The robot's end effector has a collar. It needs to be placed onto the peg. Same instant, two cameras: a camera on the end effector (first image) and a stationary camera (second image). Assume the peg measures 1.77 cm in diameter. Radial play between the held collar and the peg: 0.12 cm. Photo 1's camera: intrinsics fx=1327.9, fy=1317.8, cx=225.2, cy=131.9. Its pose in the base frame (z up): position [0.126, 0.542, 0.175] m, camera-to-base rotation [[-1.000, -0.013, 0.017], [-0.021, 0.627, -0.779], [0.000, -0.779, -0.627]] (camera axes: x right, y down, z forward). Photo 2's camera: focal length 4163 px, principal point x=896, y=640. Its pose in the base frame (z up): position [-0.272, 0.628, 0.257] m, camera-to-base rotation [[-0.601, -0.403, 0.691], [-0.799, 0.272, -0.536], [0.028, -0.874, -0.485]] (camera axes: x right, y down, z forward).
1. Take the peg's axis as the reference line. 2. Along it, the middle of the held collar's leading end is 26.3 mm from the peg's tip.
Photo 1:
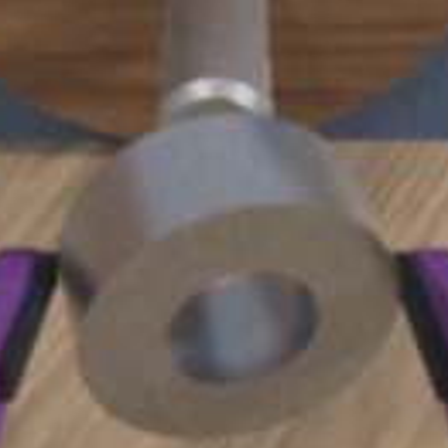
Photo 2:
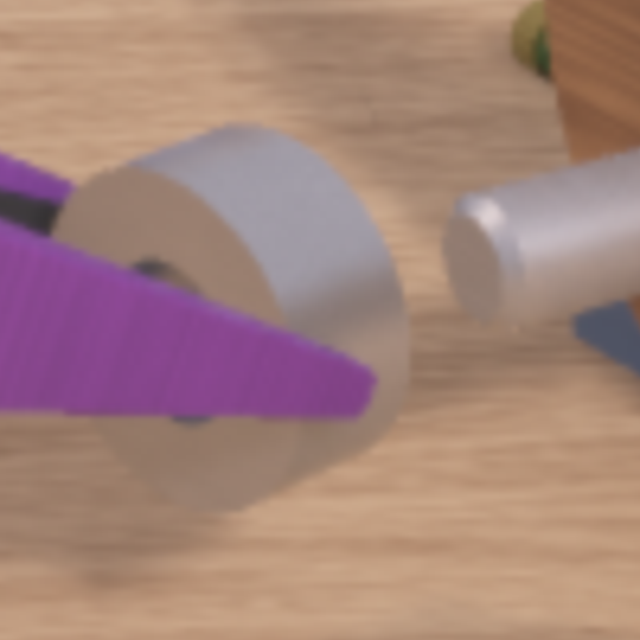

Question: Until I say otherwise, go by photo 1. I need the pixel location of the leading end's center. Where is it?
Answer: x=210, y=235
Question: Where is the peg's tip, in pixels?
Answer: x=214, y=132
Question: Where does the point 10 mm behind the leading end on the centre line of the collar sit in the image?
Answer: x=227, y=285
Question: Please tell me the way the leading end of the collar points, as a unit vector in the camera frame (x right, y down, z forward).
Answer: [-0.24, -0.61, 0.76]
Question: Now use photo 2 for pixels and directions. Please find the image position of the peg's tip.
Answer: x=472, y=267
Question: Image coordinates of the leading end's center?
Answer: x=284, y=295
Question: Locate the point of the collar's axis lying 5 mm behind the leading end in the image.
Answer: x=253, y=307
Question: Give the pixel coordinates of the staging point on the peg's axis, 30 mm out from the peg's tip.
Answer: x=260, y=326
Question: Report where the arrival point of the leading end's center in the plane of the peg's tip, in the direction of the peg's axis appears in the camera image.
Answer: x=470, y=244
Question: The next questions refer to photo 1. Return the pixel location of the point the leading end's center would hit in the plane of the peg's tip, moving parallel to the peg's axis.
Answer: x=211, y=117
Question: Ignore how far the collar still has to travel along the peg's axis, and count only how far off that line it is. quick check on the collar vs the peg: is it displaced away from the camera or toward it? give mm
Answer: toward the camera, 2.9 mm
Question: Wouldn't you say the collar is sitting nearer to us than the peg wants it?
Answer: Yes
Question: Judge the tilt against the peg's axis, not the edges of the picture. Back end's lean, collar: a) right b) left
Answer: a
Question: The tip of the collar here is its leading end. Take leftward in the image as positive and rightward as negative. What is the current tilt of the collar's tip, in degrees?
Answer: 14°
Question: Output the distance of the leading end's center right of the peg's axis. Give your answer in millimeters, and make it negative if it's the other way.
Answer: -0.5
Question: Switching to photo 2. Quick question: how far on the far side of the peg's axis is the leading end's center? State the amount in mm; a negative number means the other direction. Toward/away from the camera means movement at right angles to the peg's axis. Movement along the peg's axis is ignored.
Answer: -0.9
